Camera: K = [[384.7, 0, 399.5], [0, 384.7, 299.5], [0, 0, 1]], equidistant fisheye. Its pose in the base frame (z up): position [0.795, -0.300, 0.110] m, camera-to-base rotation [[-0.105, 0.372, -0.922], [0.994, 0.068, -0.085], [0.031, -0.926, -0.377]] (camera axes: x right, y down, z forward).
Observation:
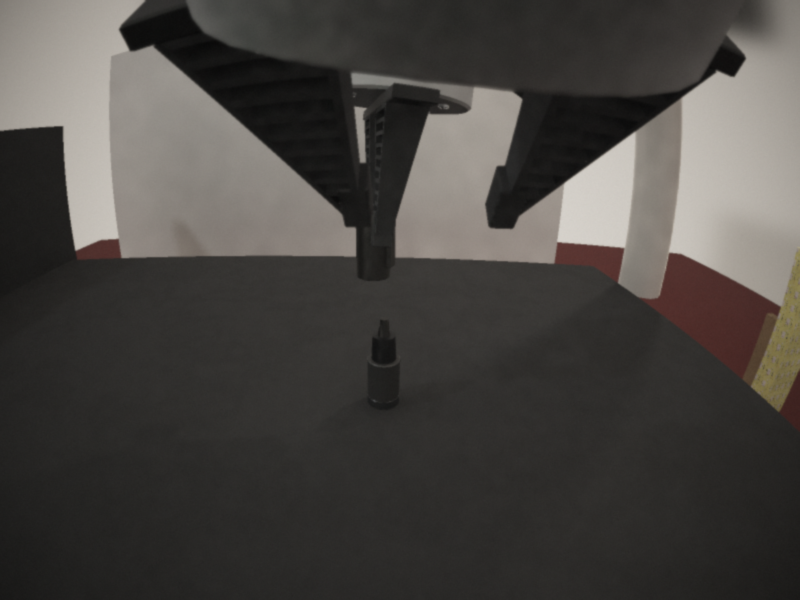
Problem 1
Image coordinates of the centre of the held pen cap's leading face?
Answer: (373, 275)
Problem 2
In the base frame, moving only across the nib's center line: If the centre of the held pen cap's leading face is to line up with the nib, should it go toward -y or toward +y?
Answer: +y
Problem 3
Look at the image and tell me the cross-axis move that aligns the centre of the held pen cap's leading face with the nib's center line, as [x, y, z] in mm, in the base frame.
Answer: [-1.9, 6.0, 0.0]
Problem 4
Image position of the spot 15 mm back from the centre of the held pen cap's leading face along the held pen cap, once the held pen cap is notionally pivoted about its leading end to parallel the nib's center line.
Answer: (373, 248)
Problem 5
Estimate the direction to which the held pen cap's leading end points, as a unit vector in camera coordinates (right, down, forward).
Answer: [-0.02, 0.92, 0.40]
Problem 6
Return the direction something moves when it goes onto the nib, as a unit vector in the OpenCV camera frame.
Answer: [-0.03, 0.93, 0.38]
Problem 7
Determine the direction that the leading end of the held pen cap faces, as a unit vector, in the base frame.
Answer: [-0.02, 0.01, -1.00]
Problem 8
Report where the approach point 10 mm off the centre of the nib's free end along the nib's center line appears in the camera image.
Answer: (384, 302)
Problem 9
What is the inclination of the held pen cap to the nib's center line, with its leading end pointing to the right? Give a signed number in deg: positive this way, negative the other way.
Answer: 0.8
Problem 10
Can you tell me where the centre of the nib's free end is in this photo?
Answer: (384, 318)
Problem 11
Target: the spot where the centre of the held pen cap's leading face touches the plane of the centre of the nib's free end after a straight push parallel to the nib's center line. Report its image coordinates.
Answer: (373, 319)
